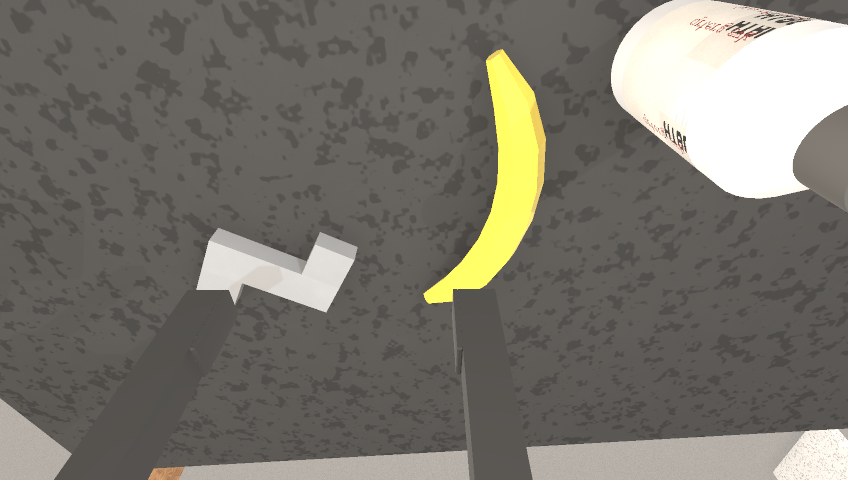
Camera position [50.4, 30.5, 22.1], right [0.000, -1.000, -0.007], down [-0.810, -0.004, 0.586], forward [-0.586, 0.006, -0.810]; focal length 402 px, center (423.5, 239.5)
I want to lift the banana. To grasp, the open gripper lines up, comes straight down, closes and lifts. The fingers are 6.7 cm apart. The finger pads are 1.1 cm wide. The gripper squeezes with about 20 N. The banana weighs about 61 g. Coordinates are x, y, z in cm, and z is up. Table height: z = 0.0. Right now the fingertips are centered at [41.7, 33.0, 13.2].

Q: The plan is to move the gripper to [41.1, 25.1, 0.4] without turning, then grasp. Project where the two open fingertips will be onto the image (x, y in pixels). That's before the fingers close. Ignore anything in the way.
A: [463, 151] and [580, 150]

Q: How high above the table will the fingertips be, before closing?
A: 0.4 cm

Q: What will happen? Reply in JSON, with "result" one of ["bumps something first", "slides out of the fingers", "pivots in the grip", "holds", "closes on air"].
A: {"result": "holds"}
